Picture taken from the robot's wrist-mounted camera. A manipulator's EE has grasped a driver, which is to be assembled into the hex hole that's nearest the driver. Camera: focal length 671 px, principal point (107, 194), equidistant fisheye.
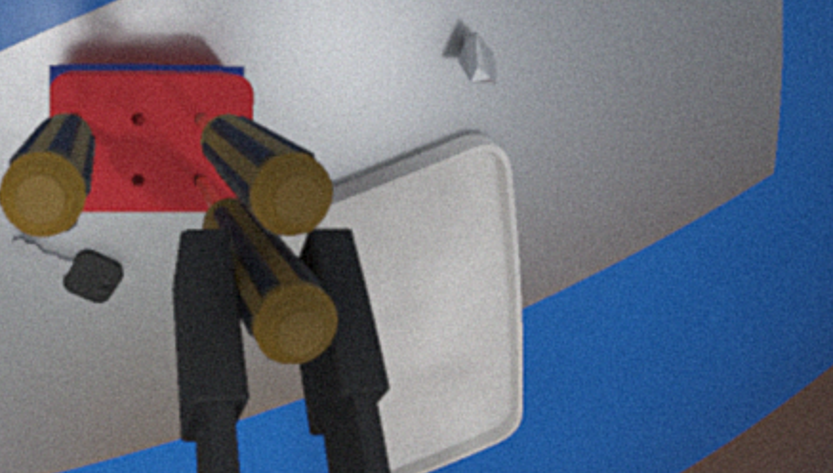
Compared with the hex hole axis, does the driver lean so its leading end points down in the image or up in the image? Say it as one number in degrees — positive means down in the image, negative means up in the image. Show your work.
Leading end at (201, 181)
50 mm back along its center line: (229, 224)
If it were straight, that would be at (229, 224)
The difference has a component of 0.0 px up in the image
At about 4.08 px/mm, that's 0.0 / 4.08 = 0.0 mm
Its rear end leans asin(0.0 / 50) = 0° that way
So: 0
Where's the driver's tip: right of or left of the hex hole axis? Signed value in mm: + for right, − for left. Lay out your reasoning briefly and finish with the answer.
Leading end at (201, 181), hex hole at (199, 180)
Gap along the axis ≈ 2.8 mm
Pushed straight in, it lands at (199, 179)
Its miss has a component of 0.0 px left
Scale that way ≈ 3.16 px/mm
Offset = 0.0 / 3.16 = 0.0 mm
So: 0.0
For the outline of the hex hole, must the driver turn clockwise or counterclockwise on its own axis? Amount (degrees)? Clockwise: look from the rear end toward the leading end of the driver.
Can't tell exactly from this view: somewhere between 10 deg clockwise and 26 deg counterclockwise. A closer look or another angle would help.
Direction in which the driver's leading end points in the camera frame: [0.00, -0.22, 0.98]
